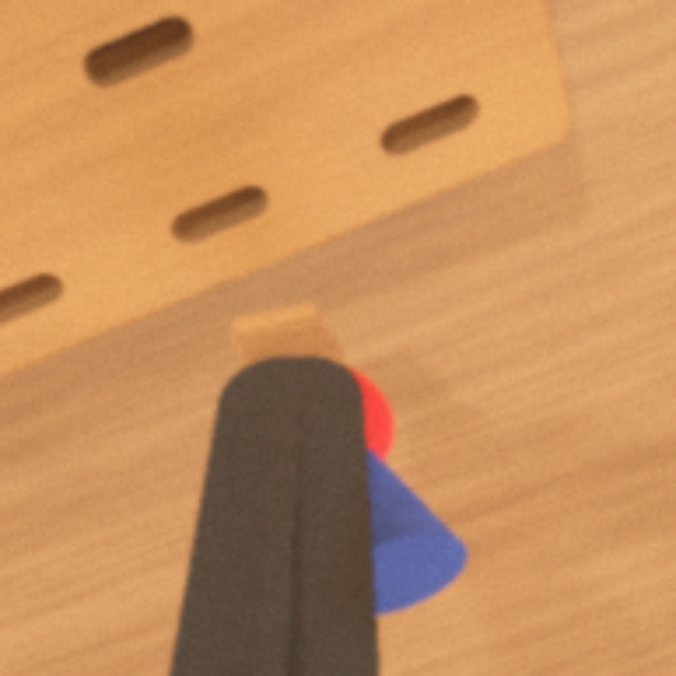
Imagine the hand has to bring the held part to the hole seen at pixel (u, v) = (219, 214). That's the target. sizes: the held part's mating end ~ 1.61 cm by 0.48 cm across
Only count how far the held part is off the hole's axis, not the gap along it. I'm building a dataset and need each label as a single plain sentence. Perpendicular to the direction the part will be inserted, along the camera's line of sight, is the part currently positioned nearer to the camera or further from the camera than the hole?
It is positioned further from the camera.
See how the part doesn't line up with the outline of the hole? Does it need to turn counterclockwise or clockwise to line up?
counterclockwise
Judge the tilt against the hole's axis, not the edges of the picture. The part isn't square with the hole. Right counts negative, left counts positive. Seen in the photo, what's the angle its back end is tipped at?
-6°
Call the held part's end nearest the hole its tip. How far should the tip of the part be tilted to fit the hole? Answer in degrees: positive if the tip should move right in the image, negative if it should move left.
+6°
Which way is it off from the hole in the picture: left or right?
Right
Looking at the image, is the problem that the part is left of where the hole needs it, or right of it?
It's right of it.
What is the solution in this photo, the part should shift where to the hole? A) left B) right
A
